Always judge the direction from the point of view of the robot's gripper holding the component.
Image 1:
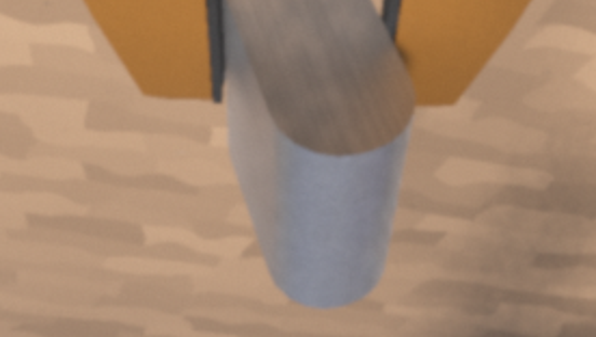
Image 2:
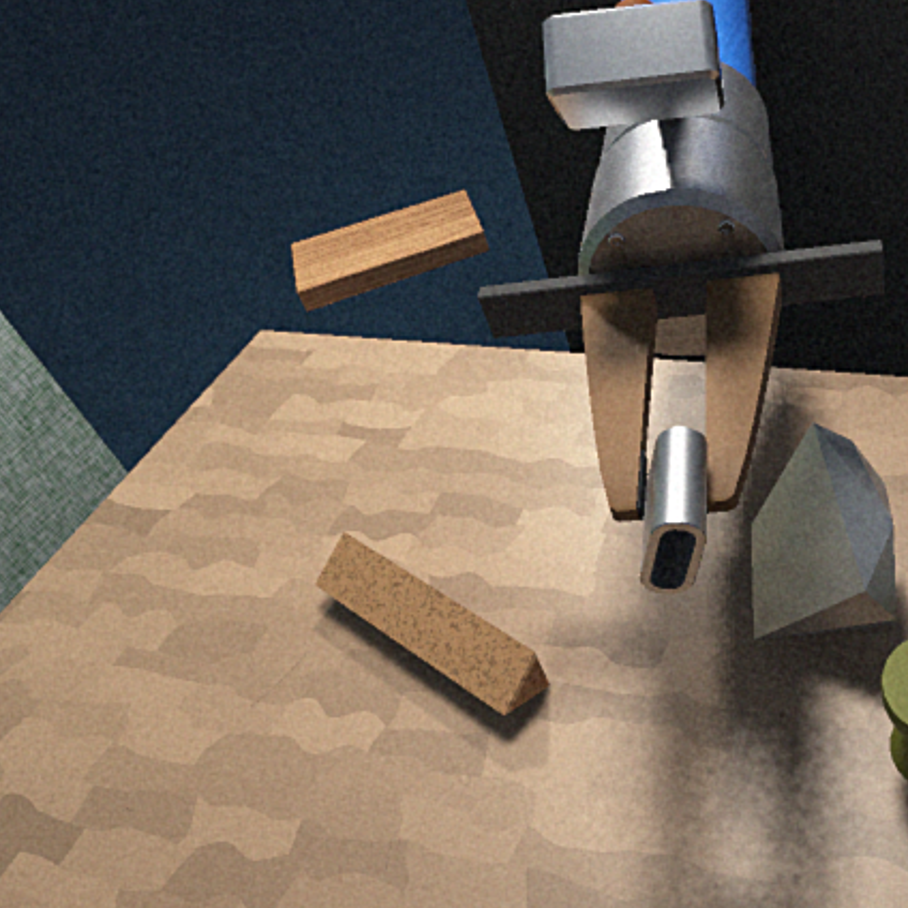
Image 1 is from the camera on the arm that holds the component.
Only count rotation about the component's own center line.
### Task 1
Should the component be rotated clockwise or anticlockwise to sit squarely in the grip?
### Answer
clockwise
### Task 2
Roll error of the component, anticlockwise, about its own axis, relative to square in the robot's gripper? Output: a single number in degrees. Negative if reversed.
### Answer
+19
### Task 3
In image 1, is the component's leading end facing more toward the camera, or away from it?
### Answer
away
